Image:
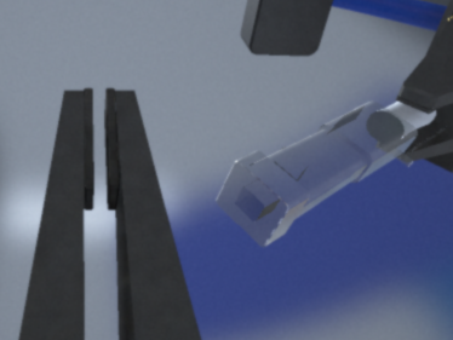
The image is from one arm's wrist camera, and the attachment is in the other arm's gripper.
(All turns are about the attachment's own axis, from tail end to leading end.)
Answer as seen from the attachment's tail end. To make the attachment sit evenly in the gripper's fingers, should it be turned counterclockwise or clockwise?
clockwise
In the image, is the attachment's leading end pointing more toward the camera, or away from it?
toward
